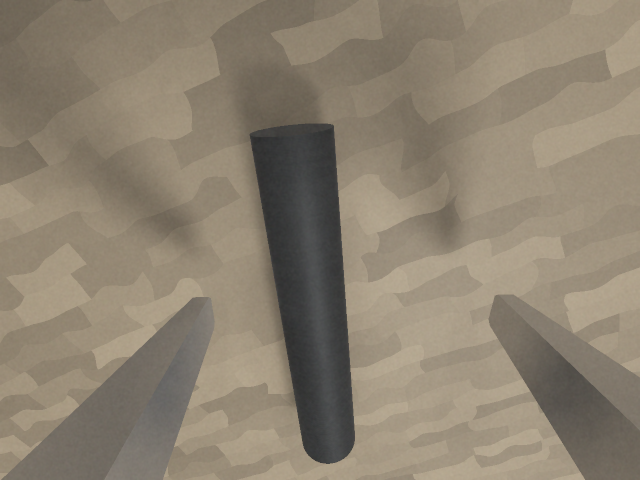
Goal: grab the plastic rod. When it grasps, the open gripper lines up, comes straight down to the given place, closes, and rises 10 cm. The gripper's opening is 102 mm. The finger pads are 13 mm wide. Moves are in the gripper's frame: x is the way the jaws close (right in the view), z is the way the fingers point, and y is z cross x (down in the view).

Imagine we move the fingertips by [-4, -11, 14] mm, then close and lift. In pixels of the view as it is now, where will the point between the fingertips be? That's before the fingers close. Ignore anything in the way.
[341, 263]

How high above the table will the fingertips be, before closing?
13 mm

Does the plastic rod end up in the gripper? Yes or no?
Yes
